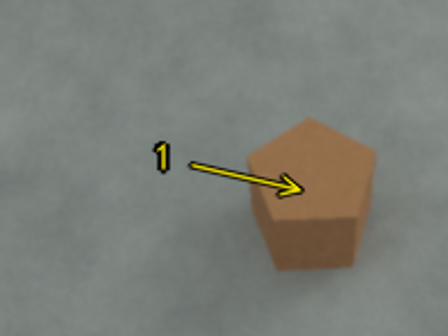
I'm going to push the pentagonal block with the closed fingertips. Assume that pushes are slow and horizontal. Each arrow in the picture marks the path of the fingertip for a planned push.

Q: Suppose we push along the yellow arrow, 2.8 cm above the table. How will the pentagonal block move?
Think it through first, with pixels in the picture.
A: The push goes from (192, 165) to (299, 189).
In the picture, it goes mostly right.
The center of mass is at (312, 199). Projected to the push's height, it's at (312, 189).
The push's line passes through the center of mass.
Pushing right, through the center of mass, slides it with almost no turn.
Answer: It slides along with almost no turn.
